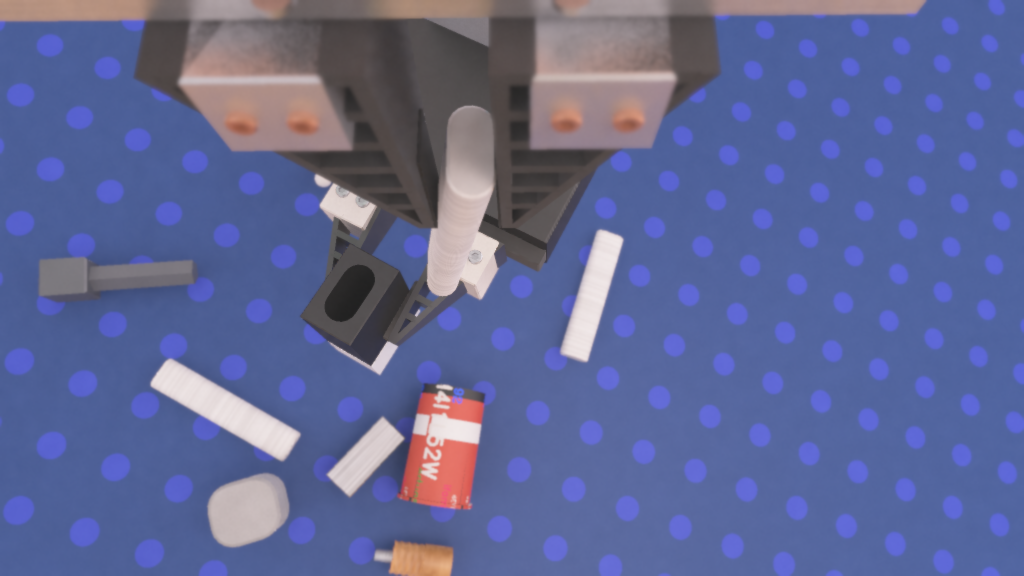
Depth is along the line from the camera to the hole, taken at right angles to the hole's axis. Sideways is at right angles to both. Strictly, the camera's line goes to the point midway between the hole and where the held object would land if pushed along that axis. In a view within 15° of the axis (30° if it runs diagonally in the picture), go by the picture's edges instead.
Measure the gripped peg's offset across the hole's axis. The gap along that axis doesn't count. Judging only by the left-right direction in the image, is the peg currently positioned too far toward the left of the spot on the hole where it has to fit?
No
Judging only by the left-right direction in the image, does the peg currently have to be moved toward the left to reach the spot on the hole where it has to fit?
Yes
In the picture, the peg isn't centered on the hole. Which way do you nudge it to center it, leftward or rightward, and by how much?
Leftward, 28.3 mm
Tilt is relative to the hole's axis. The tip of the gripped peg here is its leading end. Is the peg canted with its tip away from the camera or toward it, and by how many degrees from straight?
Tip away from the camera, 9°
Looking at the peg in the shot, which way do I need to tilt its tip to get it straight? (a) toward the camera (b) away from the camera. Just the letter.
a
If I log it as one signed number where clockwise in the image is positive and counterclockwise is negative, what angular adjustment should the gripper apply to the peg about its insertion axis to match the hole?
30°
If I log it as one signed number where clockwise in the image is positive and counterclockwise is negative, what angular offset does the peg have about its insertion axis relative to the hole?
-30°
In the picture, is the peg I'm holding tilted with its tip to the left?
Yes
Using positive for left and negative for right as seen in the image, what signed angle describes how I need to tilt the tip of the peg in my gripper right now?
-6°
